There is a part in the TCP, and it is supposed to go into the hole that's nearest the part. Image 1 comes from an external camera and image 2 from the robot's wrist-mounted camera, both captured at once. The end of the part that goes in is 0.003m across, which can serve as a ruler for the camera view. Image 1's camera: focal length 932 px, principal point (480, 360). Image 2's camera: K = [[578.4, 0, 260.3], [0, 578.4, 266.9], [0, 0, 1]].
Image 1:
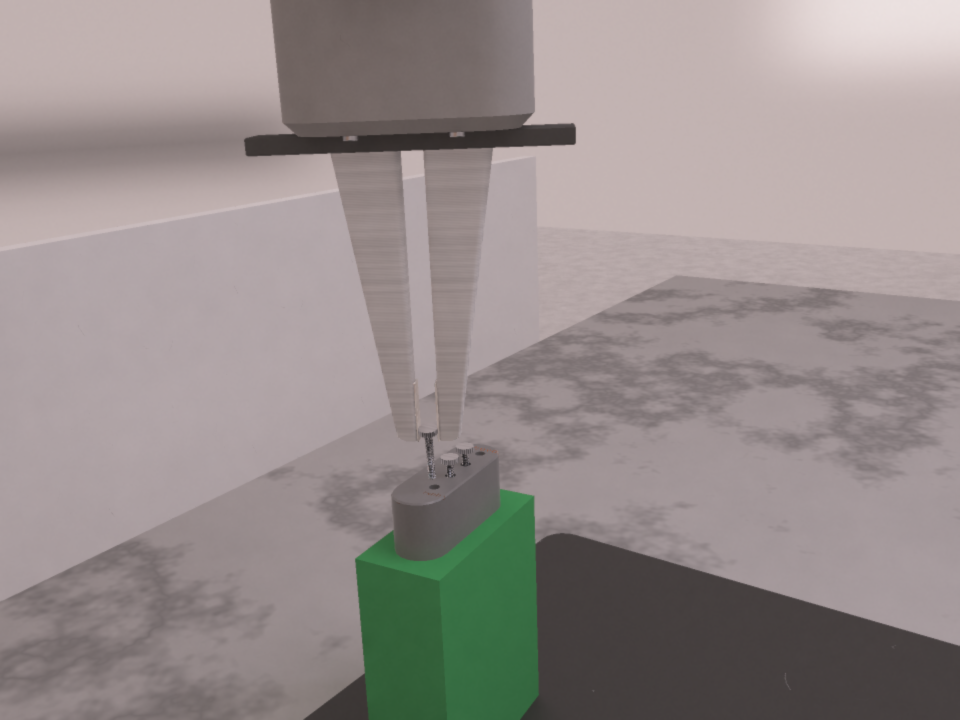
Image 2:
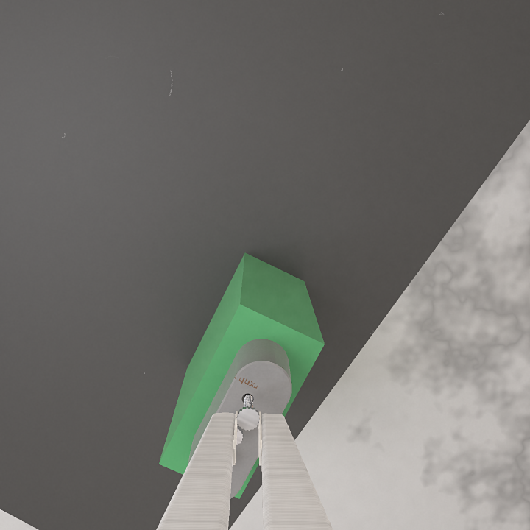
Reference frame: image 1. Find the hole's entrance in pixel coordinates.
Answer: (434, 487)
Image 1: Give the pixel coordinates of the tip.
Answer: (432, 477)
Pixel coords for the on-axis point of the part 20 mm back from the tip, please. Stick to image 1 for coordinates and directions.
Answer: (427, 430)
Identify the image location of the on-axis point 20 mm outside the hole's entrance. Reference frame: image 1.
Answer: (431, 437)
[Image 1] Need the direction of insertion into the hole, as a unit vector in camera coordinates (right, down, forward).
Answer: [0.04, 0.96, 0.29]
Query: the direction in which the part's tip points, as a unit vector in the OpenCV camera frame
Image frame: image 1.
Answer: [0.05, 0.90, 0.43]
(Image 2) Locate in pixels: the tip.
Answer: (248, 398)
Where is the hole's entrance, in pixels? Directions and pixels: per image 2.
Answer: (247, 398)
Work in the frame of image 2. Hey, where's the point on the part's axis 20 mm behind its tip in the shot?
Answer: (248, 418)
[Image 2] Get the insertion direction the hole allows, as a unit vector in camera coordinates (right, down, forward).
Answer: [-0.01, -0.23, 0.97]
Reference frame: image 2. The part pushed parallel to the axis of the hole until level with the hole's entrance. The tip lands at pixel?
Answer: (248, 392)
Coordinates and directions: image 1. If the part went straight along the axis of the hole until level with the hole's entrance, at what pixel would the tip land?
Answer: (432, 489)
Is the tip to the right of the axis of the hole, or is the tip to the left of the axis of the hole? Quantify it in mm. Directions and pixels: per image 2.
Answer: right, 0.3 mm
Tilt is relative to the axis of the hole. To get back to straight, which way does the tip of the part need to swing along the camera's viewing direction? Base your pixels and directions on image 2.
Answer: Toward the camera
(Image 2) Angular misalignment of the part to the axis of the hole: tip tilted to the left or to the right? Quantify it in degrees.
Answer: left, 0.1°
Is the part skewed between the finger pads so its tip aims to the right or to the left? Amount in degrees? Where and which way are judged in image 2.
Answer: 0.0°
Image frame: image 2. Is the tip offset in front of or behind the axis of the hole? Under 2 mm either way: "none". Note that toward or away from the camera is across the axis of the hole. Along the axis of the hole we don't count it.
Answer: in front
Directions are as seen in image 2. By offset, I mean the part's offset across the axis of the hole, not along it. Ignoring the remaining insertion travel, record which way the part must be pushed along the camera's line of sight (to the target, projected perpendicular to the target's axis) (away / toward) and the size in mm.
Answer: Away, 2.6 mm
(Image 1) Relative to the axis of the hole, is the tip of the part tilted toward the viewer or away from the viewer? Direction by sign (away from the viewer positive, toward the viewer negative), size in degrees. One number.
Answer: +8.4
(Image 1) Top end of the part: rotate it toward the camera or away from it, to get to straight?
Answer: Away
